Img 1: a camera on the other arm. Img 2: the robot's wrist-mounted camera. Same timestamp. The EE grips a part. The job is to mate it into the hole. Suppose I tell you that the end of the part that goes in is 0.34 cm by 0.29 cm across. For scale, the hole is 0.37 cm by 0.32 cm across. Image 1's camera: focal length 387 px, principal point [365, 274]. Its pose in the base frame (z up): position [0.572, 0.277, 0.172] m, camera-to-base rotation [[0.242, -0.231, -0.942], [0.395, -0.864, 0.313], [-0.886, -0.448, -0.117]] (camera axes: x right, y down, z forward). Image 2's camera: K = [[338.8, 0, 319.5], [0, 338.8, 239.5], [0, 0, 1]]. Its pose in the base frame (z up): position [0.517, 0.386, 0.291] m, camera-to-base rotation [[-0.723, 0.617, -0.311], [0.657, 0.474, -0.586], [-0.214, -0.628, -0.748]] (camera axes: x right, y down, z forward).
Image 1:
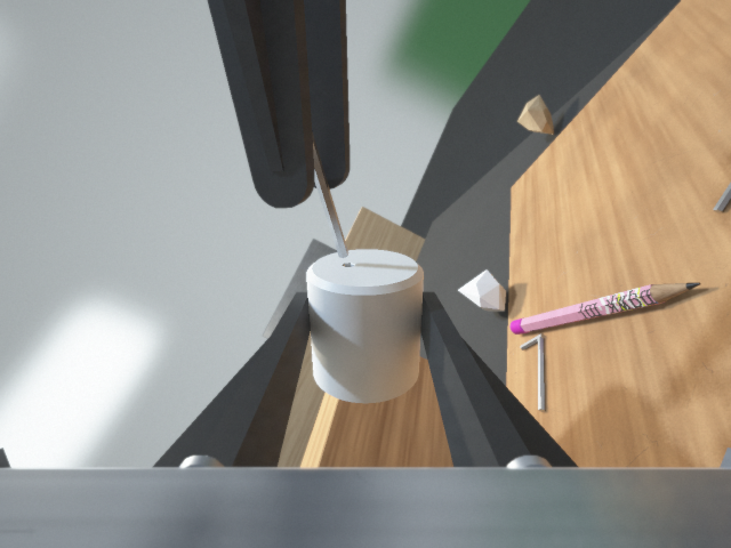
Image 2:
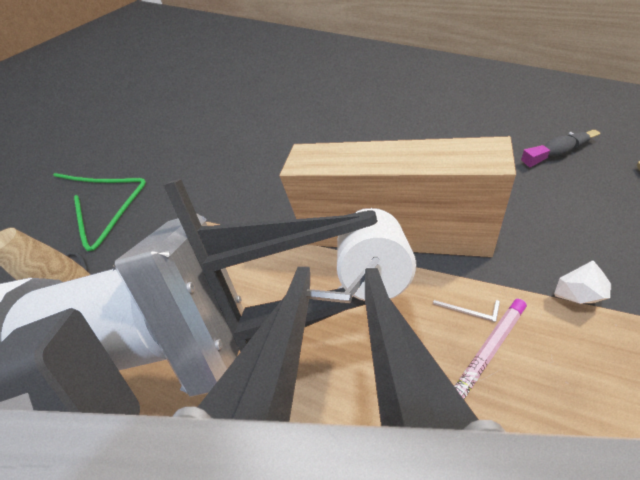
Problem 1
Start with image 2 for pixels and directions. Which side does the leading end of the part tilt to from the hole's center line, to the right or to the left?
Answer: Right

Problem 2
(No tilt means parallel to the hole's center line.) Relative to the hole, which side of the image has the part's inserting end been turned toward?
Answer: Right

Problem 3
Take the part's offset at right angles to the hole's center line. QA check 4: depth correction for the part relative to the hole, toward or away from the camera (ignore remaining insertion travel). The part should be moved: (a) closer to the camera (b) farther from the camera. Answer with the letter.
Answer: b

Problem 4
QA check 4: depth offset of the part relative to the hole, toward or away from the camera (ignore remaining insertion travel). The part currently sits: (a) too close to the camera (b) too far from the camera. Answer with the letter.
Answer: a

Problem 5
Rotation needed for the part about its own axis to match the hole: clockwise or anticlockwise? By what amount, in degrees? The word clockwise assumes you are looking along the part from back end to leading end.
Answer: Unclear from this view: probably between 30° clockwise and 2° anticlockwise. A closer look or another angle would help.

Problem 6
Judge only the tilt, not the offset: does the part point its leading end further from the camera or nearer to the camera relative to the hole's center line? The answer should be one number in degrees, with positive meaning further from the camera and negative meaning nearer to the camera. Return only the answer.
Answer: 12

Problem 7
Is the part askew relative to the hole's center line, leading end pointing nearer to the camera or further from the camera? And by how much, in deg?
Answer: 12° further
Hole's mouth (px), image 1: [348, 264]
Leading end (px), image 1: [344, 255]
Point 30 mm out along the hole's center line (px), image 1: [345, 167]
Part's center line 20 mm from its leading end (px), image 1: [326, 199]
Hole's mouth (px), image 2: [375, 260]
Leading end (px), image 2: [376, 260]
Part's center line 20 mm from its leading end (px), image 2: [364, 275]
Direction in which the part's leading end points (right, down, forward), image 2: [0.39, -0.24, 0.89]
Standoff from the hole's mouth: 3.1 mm
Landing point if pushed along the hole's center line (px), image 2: [375, 257]
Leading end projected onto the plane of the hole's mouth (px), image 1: [344, 264]
